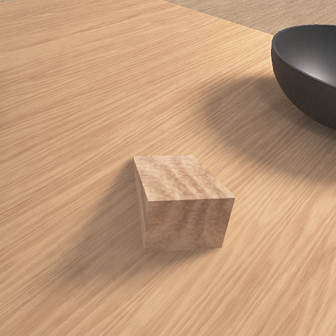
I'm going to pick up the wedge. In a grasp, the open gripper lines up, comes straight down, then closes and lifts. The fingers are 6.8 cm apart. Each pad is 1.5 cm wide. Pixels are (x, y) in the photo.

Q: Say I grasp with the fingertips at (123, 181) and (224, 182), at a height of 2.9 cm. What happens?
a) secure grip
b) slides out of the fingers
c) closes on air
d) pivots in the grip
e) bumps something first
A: a
